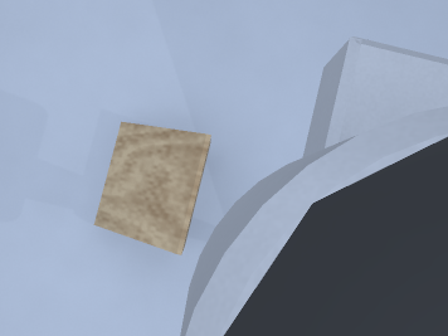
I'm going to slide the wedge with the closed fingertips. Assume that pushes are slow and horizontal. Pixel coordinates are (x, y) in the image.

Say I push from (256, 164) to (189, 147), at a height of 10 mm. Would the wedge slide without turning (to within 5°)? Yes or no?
No

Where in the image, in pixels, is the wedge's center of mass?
(163, 186)

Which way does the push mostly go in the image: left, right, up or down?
left
